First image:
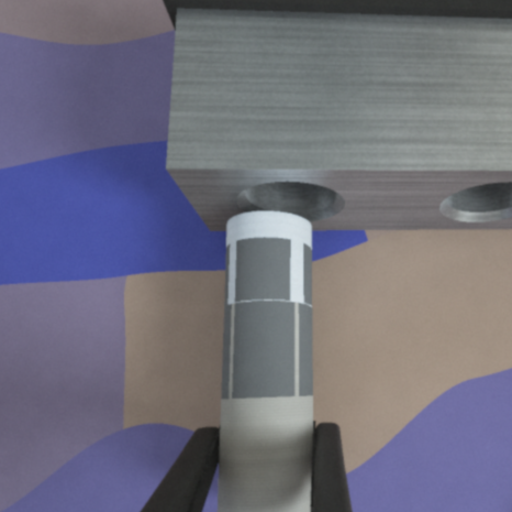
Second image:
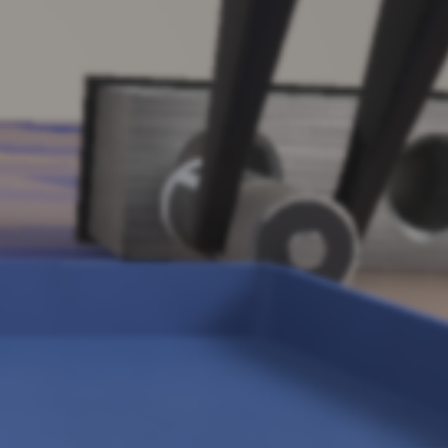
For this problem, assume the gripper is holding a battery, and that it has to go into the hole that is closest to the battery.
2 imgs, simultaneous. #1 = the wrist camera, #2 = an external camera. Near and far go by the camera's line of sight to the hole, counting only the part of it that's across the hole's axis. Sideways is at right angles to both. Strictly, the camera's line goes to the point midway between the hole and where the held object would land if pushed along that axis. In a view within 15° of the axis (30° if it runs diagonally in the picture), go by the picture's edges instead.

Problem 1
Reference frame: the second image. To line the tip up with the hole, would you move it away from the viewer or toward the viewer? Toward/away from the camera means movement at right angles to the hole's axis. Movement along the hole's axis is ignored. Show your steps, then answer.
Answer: The second image: tip at [205, 204], hole at [227, 178]
The first image: tip at [270, 225], hole at [291, 204]
Let g be the gap along the axis, d the offset away from the second image's camera, and s the offset downward in the second image
s ≈ 7.5 mm
In the second image it looks -2.7 mm out along the axis: 0.29 g + 0.96 d - 0.03 s = -2.7
In the first image it looks 5.4 mm out along the axis: 0.93 g + 0.1 d + 0.36 s = 5.4
Solving: g = 3.3 mm, d = -3.6 mm
So: Away

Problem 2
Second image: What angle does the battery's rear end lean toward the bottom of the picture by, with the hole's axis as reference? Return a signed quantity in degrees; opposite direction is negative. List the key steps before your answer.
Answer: Tip at [205, 204]
50 mm back along its center line: [271, 235]
If it were straight, that would be at [271, 235]
The difference has a component of 0.1 px toward the bottom of the picture
At about 5.03 px/mm, that's 0.1 / 5.03 = 0.0 mm
Its rear end leans asin(0.0 / 50) = 0° that way
So: 0
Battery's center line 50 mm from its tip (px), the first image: [267, 431]
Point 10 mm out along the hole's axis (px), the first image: [291, 243]
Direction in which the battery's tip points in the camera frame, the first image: [-0.03, -0.97, 0.23]
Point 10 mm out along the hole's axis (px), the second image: [240, 183]
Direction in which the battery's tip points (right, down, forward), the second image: [-0.05, -0.13, 0.99]
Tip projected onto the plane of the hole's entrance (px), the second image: [201, 202]
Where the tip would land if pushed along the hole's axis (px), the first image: [270, 213]
